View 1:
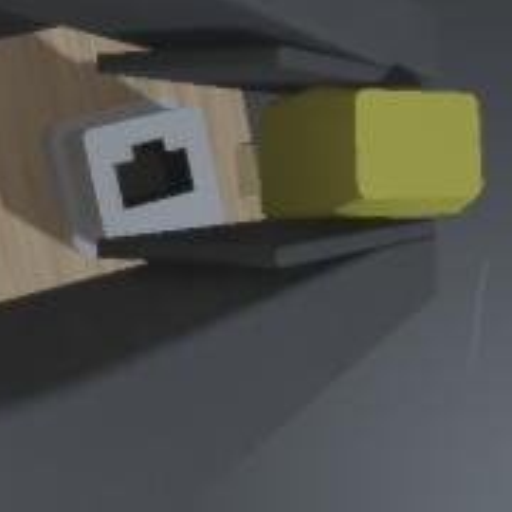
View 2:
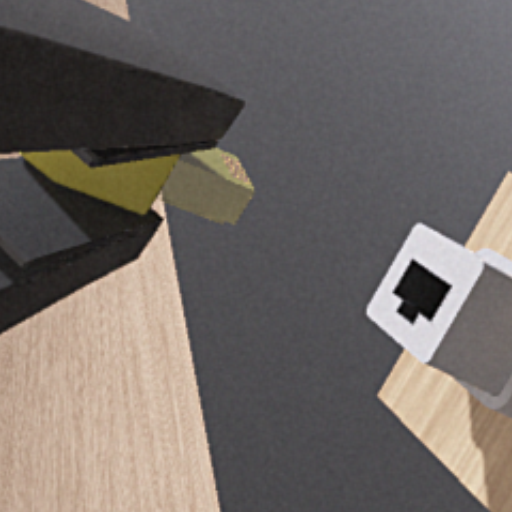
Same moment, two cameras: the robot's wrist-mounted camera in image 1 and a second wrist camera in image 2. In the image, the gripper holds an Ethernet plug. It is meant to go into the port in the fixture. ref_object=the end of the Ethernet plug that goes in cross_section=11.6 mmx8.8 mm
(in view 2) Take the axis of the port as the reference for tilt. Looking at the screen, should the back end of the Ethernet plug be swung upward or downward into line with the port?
upward
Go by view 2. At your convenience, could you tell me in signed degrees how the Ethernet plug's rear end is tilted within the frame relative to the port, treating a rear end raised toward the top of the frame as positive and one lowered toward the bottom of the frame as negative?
-5°
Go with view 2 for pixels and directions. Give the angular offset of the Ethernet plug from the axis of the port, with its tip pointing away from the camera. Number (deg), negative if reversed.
-1
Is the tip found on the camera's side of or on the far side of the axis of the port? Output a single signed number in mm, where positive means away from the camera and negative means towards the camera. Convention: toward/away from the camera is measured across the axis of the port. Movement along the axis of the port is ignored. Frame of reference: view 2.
+6
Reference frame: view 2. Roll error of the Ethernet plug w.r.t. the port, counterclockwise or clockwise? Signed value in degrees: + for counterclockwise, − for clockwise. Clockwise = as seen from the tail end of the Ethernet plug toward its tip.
-13
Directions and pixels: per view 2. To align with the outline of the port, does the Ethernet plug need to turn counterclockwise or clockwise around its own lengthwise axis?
counterclockwise
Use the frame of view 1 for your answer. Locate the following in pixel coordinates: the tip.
(279, 171)
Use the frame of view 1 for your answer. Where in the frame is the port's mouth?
(154, 178)
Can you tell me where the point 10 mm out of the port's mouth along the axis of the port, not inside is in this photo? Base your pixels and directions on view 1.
(173, 179)
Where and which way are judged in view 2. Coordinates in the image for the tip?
(236, 190)
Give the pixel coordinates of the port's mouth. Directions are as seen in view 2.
(421, 289)
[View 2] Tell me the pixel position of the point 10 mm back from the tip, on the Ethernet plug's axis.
(183, 168)
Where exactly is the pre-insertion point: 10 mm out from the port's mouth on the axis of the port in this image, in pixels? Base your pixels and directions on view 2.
(377, 266)
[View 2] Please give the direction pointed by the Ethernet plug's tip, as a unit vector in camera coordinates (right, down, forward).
[0.88, 0.37, 0.31]
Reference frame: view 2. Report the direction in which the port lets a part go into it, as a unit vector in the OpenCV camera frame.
[0.84, 0.44, 0.32]
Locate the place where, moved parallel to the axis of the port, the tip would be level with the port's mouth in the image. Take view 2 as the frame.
(402, 275)
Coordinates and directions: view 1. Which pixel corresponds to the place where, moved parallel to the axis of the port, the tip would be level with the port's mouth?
(190, 168)
